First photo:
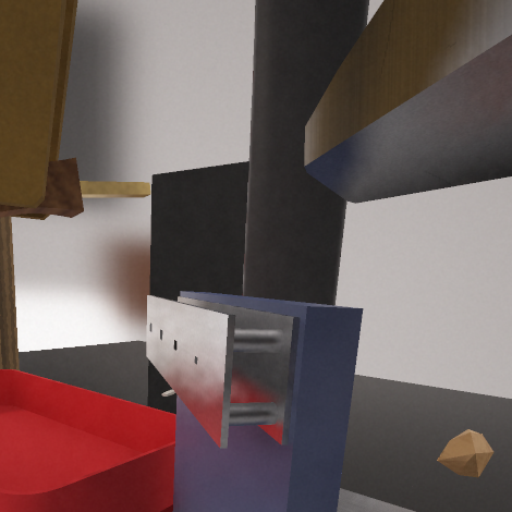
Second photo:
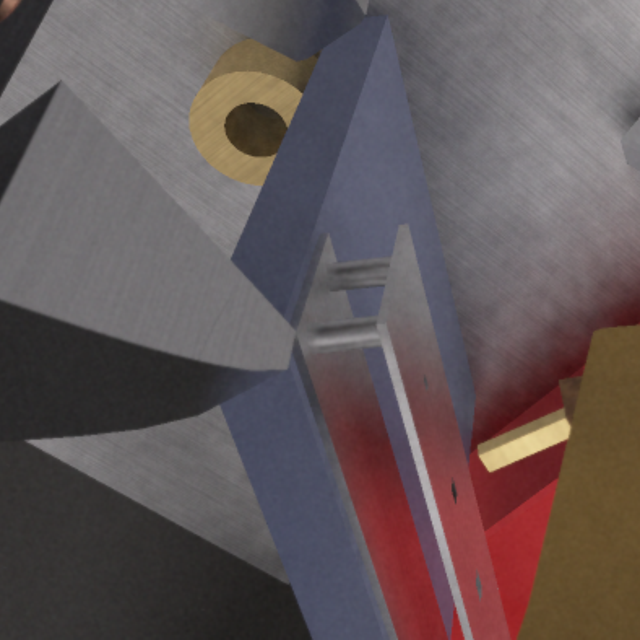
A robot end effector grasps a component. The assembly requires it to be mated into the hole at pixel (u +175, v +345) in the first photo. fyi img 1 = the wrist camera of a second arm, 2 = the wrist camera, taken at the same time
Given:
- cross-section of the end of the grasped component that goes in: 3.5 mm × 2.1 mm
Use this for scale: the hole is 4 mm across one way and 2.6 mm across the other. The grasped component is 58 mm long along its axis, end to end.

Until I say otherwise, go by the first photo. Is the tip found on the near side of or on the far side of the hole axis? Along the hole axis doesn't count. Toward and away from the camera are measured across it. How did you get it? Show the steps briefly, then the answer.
The first photo: tip at (146, 190), hole at (175, 345)
The second photo: tip at (483, 458), hole at (454, 491)
Let g be the gap along the axis, d the offset away from the first photo's camera, and s the offset downward in the first photo
s ≈ -34.9 mm
In the first photo it looks 5.5 mm out along the axis: 0.98 g + 0.19 d + 0.03 s = 5.5
In the second photo it looks -4.0 mm across the axis (down is positive): 0.69 d - 0.72 s = -4.0
Solving: g = 14.9 mm, d = -42.2 mm
=> Near side
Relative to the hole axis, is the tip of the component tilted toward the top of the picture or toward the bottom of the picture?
Up
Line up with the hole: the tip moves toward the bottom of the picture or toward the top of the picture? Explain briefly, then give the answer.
Tip at (146, 190), hole at (175, 345)
Gap along the axis ≈ 14.9 mm
Pushed straight in, it lands at (222, 198)
Its miss has a component of 142.0 px toward the top of the picture
Scale that way ≈ 4.06 px/mm
Offset = 142.0 / 4.06 = 35.0 mm
=> Down
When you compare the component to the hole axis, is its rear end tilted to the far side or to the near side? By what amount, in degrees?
16° to the near side
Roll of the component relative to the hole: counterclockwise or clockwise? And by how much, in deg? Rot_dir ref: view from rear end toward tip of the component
0°
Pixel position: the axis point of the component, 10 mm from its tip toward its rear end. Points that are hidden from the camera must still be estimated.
(95, 189)
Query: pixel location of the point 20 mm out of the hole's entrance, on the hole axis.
(108, 344)
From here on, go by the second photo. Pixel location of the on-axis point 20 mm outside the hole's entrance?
(561, 480)
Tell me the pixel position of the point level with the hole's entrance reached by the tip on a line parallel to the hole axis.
(376, 470)
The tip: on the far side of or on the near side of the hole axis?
Near side
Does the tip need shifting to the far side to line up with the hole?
Yes
